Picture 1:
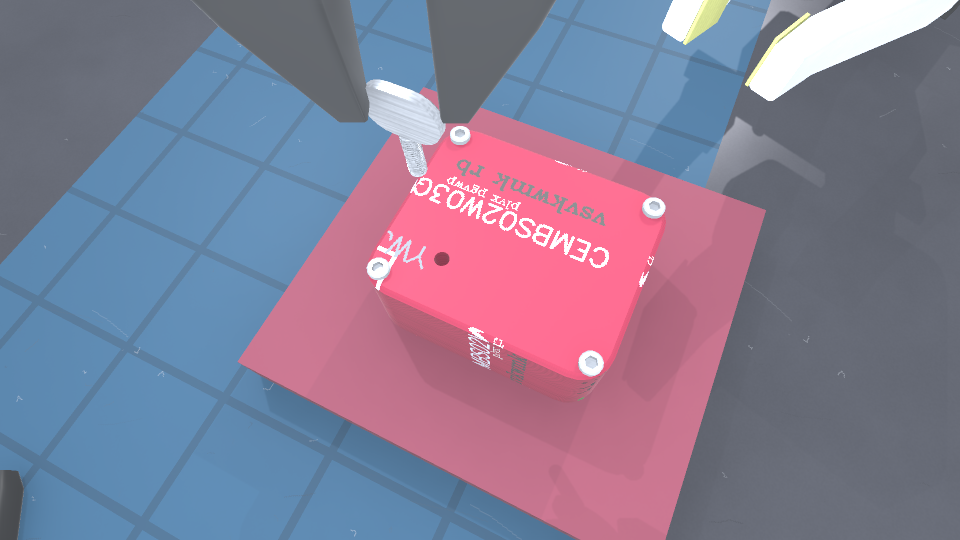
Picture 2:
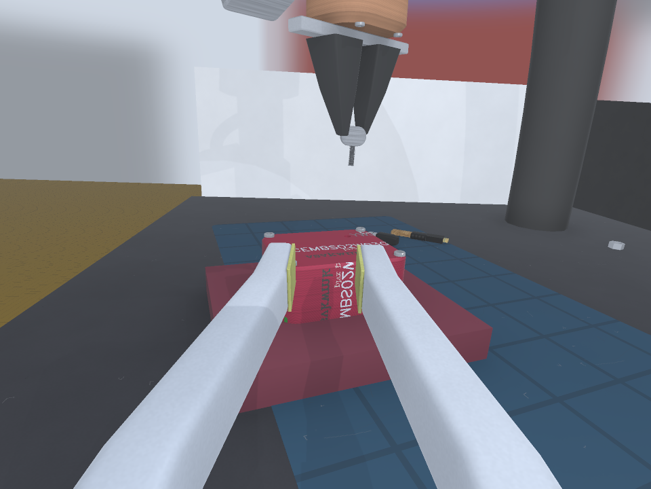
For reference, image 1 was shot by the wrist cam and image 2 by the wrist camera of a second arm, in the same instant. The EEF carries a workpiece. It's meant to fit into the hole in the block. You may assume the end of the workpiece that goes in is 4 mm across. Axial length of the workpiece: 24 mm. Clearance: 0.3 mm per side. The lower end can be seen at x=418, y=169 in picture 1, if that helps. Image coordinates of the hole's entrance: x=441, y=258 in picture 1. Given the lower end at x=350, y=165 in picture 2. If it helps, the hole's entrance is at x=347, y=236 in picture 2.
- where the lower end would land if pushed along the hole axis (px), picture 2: x=346, y=235
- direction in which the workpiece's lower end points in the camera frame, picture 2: [-0.06, 0.96, 0.28]
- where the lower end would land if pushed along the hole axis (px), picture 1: x=438, y=262
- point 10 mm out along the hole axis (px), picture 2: x=348, y=221
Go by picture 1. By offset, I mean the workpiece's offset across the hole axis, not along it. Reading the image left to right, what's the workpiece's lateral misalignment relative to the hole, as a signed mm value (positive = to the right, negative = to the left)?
-1.1 mm
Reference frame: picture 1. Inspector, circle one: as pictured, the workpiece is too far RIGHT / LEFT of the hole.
Left
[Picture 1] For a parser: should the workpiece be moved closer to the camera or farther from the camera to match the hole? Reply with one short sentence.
It should be moved farther from the camera.
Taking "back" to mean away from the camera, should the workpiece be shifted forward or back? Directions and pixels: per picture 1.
back
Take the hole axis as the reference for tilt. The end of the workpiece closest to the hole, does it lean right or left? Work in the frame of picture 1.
It leans right.
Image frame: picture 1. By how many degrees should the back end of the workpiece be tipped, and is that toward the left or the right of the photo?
2°, toward the right.
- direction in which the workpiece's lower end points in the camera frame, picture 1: [0.06, 0.42, 0.91]
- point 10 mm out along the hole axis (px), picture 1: x=438, y=243
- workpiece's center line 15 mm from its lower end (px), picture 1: x=405, y=123
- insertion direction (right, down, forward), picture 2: [-0.04, 0.95, 0.30]
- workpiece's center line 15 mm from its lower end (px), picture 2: x=352, y=141
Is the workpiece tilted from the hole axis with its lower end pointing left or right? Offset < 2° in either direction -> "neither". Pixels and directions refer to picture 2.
neither
